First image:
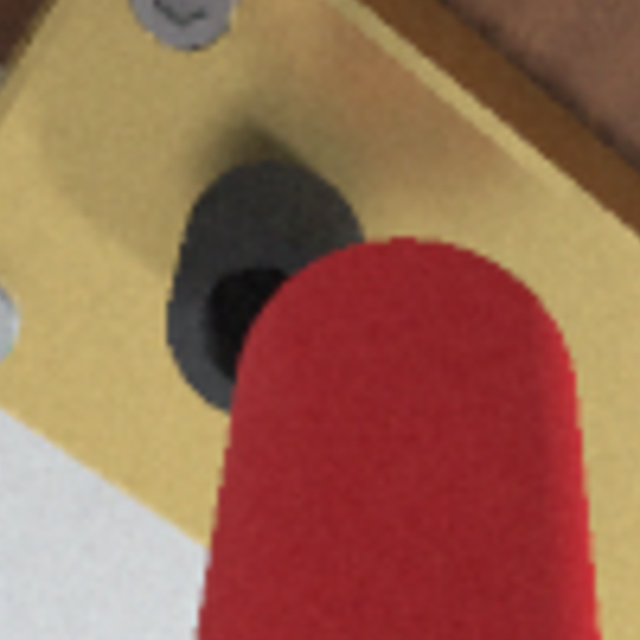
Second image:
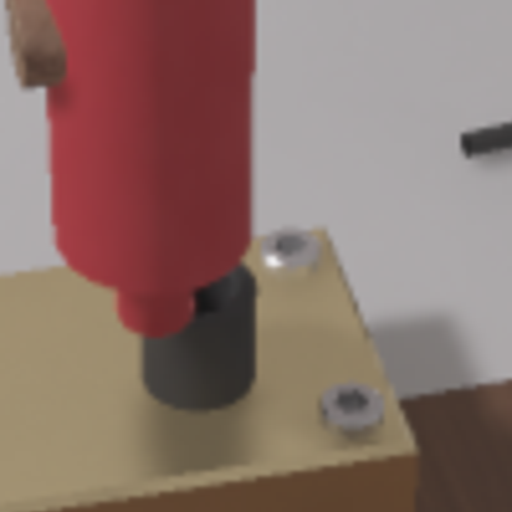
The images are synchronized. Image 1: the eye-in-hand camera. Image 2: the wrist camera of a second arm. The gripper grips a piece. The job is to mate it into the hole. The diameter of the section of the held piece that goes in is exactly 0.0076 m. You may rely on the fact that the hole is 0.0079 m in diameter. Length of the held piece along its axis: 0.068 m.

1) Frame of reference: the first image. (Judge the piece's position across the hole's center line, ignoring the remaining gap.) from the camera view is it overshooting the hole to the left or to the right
to the right
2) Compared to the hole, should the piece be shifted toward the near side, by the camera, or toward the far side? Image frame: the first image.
Toward the far side, 3 mm.
